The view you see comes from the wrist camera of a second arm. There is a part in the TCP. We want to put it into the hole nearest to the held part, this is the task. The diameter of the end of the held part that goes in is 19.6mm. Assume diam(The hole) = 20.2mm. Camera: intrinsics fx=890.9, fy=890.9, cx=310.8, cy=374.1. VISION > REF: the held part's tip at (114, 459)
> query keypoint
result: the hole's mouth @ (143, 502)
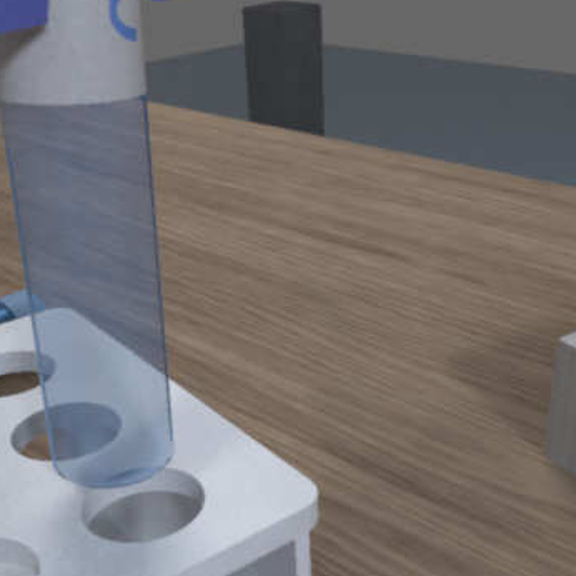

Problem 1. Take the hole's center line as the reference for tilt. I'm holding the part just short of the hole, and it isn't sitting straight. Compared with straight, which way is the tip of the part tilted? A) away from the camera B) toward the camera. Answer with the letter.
B
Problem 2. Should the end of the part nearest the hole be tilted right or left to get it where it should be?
right
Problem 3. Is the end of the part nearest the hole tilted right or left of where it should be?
left
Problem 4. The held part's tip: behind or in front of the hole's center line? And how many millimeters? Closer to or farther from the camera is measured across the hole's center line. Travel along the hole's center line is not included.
Behind, 5.5 mm
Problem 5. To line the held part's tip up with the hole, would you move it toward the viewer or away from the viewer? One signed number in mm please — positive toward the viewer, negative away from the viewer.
5.5
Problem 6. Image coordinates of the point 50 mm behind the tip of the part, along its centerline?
(79, 152)
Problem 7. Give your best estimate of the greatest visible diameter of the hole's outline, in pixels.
126 px
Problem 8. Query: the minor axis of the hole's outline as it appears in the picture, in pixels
74 px
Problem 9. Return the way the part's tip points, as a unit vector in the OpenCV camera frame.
[0.00, 0.90, 0.44]
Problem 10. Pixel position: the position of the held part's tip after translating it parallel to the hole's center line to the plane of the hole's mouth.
(119, 487)
